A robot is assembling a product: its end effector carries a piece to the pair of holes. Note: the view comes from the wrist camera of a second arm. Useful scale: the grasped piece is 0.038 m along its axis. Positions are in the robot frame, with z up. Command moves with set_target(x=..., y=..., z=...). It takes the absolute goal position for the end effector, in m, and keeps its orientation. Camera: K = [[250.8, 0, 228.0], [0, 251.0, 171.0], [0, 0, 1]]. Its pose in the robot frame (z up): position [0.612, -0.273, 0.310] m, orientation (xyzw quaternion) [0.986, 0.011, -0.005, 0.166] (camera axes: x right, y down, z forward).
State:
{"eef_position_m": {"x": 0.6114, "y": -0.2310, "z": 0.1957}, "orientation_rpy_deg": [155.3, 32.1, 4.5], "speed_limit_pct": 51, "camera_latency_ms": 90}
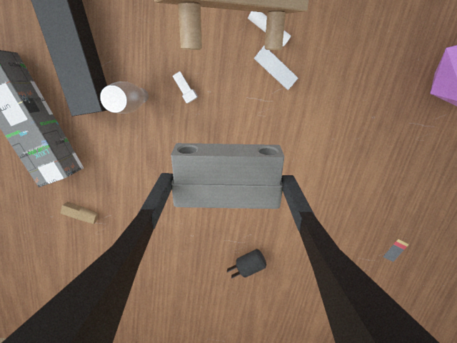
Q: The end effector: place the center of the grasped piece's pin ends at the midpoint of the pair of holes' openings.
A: set_target(x=0.6087, y=-0.2757, z=0.1889)
